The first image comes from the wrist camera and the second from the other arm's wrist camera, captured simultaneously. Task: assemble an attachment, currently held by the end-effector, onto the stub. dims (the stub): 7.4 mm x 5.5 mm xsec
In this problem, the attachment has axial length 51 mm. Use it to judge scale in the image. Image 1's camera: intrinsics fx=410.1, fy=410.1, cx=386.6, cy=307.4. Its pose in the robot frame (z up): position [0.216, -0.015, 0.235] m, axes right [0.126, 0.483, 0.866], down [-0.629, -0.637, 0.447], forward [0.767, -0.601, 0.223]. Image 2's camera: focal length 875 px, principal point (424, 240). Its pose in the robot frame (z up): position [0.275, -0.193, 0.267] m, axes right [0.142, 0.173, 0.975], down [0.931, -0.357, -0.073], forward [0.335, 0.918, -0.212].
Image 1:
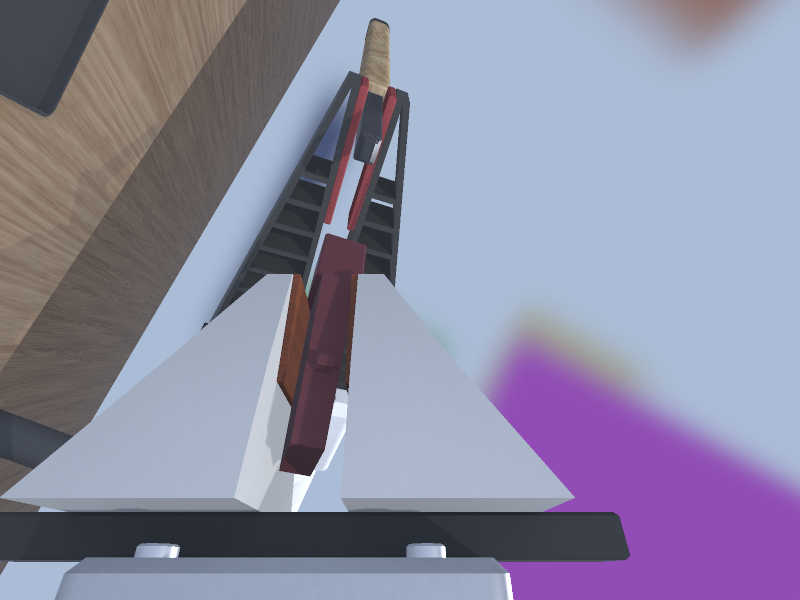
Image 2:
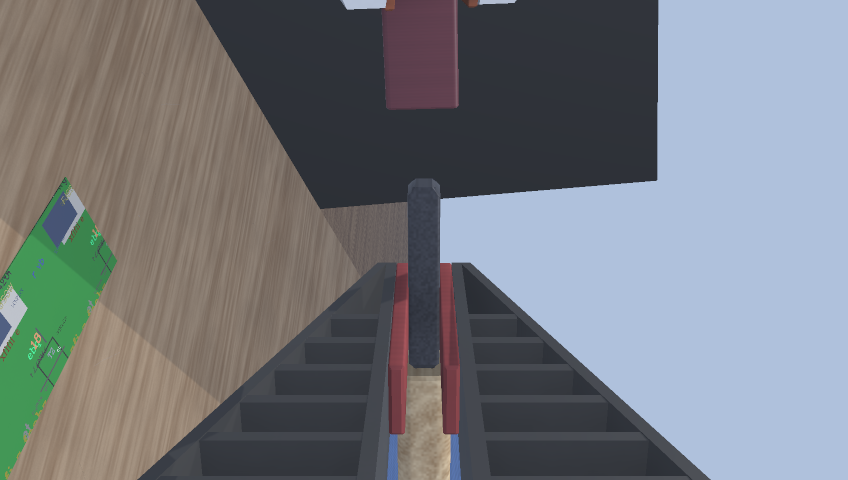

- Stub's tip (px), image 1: (367, 150)
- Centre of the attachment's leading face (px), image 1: (340, 257)
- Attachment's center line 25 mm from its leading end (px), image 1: (325, 335)
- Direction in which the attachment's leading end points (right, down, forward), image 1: [0.04, -0.70, 0.71]
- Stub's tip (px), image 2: (424, 182)
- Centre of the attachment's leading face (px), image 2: (423, 99)
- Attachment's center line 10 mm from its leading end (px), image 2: (420, 27)
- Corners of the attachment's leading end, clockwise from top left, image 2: (390, 90), (457, 88), (458, 108), (385, 110)
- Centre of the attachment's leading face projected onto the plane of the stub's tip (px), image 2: (423, 221)
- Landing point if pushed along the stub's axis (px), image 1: (345, 217)
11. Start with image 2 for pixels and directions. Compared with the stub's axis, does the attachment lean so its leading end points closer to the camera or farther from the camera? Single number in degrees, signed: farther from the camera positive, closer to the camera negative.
2
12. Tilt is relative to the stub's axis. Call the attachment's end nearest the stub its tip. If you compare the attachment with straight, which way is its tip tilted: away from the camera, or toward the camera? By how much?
Away from the camera, 2 degrees
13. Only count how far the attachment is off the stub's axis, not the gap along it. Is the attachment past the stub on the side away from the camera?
No
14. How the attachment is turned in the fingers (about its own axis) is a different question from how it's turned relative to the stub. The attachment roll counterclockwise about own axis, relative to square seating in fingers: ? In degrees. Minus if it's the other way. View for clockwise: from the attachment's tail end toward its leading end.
-20
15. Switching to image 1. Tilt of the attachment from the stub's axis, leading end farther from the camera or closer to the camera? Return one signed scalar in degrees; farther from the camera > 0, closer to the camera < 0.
-1
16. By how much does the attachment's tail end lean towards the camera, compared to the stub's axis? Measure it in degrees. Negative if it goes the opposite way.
-1
